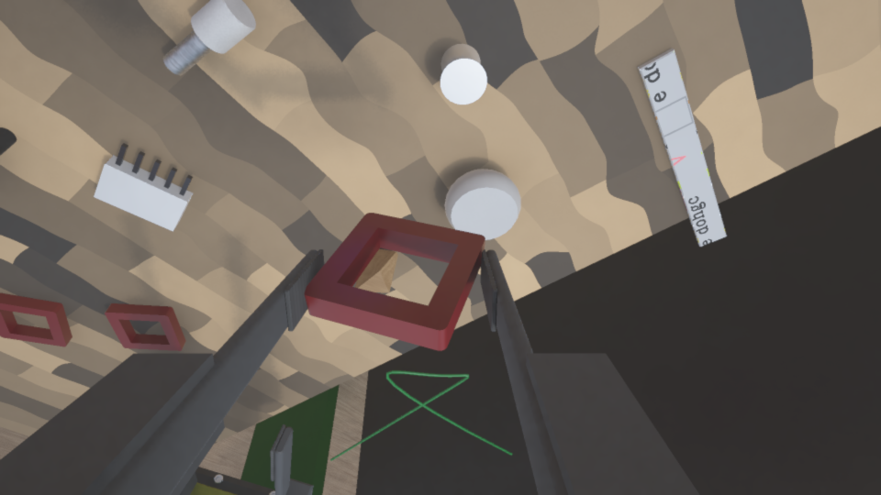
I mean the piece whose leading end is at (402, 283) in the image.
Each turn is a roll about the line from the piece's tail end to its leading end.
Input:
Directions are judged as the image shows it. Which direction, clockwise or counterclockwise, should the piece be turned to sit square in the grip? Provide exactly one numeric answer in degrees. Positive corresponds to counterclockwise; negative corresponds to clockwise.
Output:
+19
